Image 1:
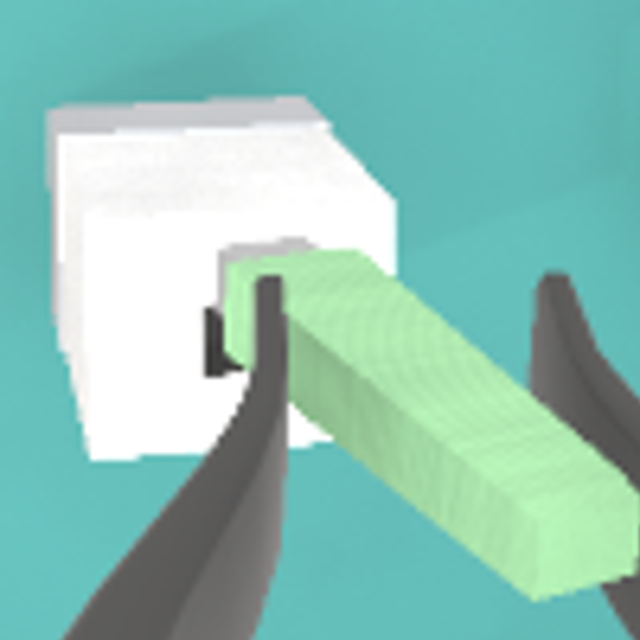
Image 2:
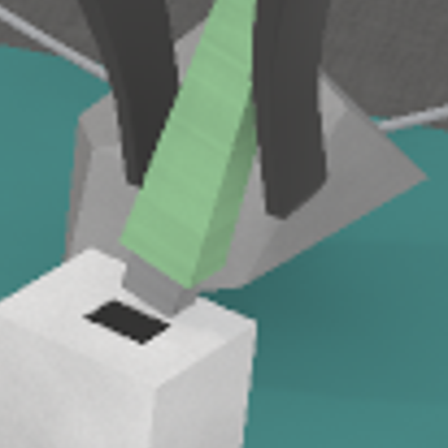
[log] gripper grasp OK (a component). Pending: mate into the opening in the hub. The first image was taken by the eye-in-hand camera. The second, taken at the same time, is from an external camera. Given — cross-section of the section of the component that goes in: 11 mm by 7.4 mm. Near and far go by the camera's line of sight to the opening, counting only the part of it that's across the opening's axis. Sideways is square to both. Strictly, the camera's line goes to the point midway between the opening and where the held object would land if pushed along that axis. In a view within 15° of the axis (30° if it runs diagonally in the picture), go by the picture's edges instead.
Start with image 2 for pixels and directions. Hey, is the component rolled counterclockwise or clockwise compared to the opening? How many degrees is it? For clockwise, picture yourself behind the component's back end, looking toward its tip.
0°
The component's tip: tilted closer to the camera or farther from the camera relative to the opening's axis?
farther
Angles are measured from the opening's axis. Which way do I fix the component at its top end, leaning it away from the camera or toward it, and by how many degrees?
Away from the camera, 7°
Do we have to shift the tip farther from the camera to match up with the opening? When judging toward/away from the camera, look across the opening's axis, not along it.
no
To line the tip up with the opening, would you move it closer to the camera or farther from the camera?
closer
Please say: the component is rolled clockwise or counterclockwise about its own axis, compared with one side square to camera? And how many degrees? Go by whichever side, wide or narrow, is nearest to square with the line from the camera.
Can't tell exactly from this view: somewhere between 43° clockwise and 12° clockwise. A closer look or another angle would help.
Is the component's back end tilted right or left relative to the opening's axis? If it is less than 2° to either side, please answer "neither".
right
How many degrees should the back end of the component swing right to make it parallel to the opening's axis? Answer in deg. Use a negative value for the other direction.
-10
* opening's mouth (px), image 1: (256, 338)
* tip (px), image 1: (256, 270)
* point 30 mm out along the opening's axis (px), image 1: (314, 451)
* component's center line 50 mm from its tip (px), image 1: (478, 454)
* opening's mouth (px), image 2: (127, 321)
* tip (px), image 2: (157, 295)
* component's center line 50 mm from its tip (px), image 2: (233, 71)
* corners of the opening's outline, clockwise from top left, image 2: (84, 317), (113, 299), (170, 325), (141, 343)
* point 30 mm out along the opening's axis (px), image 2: (143, 172)
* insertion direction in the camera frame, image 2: [0.00, 0.87, 0.49]
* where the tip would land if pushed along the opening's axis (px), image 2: (156, 301)
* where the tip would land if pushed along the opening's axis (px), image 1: (254, 266)
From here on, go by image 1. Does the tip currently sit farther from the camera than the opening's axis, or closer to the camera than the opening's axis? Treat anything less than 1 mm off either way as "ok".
closer
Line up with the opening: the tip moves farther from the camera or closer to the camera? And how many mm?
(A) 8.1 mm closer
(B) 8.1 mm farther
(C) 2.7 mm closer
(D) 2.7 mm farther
B
